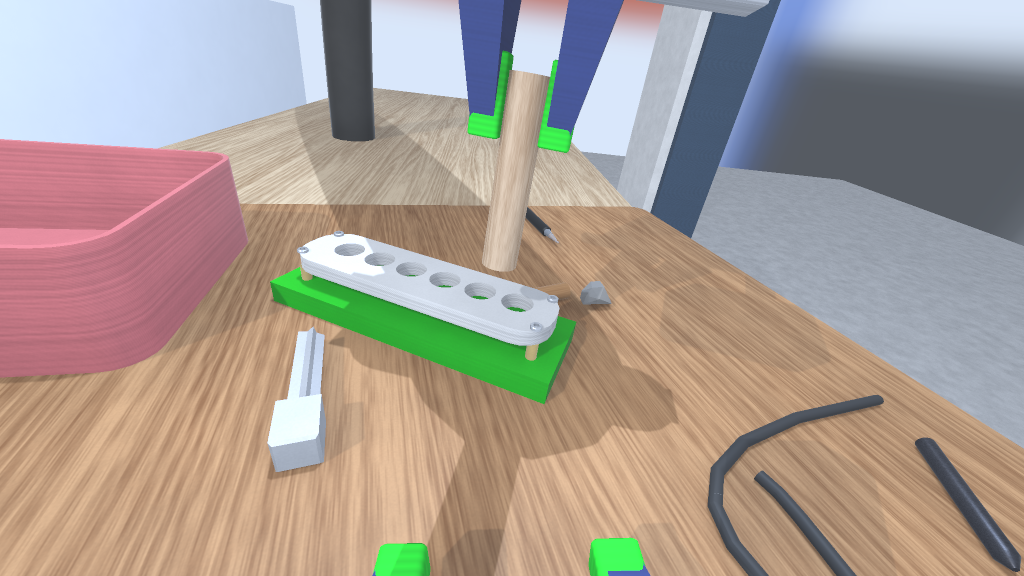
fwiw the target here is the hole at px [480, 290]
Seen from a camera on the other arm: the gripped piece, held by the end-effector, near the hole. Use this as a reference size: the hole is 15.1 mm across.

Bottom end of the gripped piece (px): (499, 263)
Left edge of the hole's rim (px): (464, 289)
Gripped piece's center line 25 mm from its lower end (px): (508, 204)
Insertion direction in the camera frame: [-0.11, 0.86, 0.50]
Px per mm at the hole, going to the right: 2.1
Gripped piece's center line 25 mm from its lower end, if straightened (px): (505, 205)
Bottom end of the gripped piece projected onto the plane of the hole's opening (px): (493, 311)
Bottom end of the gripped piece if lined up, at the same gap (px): (484, 245)
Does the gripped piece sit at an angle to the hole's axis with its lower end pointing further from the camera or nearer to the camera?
Nearer
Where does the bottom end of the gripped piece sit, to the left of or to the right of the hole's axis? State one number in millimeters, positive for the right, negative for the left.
+7.0
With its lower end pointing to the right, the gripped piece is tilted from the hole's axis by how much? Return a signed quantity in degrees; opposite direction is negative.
-3
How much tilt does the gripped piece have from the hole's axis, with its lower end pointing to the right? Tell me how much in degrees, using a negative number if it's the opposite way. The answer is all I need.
-3
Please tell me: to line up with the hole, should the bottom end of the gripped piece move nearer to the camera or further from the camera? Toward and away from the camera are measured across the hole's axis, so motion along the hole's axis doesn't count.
Further
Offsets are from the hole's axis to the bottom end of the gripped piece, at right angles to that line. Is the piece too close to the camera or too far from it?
Too close
